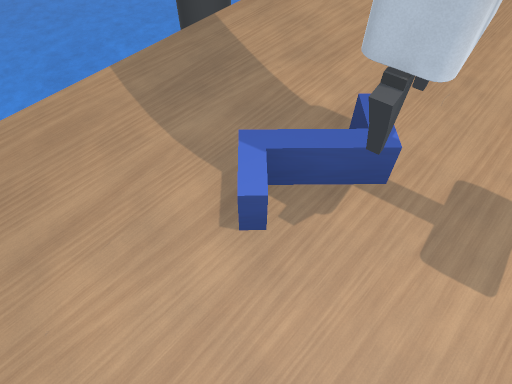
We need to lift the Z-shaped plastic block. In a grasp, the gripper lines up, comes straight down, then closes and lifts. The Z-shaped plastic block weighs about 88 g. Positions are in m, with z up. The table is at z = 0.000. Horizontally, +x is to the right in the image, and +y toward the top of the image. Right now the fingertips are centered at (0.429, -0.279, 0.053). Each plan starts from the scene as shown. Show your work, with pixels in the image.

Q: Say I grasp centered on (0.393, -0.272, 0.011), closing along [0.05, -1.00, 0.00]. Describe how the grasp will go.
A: Open fingertips: (316, 127) and (330, 194)
Their height above the table: 0.011 m
Way in: clear.
The fingers overlap it by 0.024 m from their tips.
Width at the pads: 0.016 m
Once gripped, the pads press on it head-on.
Weight: about 88 g
Center of mass: (315, 157), 0.007 m horizontally from the middle of where it's gripped
The pads can hold that.
Answer: It's held firmly, and lifts cleanly.

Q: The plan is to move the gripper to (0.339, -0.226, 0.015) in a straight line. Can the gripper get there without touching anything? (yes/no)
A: Path of the gripper's tip: (398, 116) to (243, 108)
Height above the table: 0.053 m to 0.015 m
After 0.056 m, a finger hits the Z-shaped plastic block at (285, 143).
Answer: no

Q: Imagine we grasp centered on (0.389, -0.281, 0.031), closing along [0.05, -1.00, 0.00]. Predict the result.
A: Open fingertips: (315, 113) and (330, 184)
Their height above the table: 0.031 m
Way in: clear.
The fingers overlap it by 0.003 m from their tips.
Width at the pads: 0.016 m
Once gripped, the pads press on it head-on.
Weight: about 88 g
Center of mass: (315, 157), 0.002 m horizontally from the middle of where it's gripped
The pads can hold that.
Answer: It's held firmly, and lifts cleanly.

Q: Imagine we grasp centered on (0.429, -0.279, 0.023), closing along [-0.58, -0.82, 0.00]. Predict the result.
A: Open fingertips: (363, 183) and (402, 126)
Their height above the table: 0.023 m
Way in: clear.
The fingers overlap it by 0.011 m from their tips.
They meet a corner or a slope.
That's too steep for friction to hold.
Answer: It slips out as the fingers close.

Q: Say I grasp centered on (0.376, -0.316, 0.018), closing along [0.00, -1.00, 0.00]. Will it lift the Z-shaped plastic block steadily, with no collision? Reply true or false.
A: Open fingertips: (308, 251) and (299, 166)
Their height above the table: 0.018 m
Way in: a finger hits the Z-shaped plastic block at (297, 142).
Answer: false

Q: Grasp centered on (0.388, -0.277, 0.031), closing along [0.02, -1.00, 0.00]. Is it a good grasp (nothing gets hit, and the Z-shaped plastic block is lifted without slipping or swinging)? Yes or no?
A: Open fingertips: (314, 110) and (327, 179)
Their height above the table: 0.031 m
Way in: clear.
The fingers overlap it by 0.004 m from their tips.
Width at the pads: 0.016 m
Once gripped, the pads press on it head-on.
Weight: about 88 g
Center of mass: (315, 157), 0.002 m horizontally from the middle of where it's gripped
The pads can hold that.
Answer: Yes
